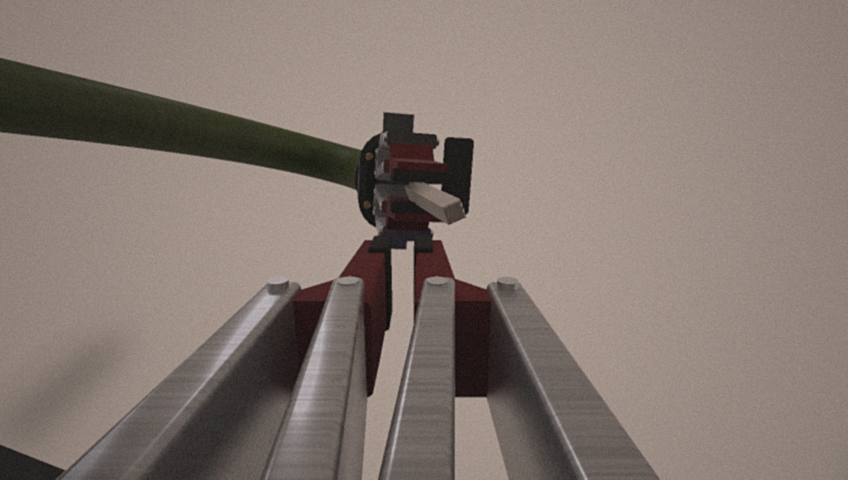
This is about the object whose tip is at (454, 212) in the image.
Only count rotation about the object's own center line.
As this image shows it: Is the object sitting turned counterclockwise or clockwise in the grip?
Counterclockwise
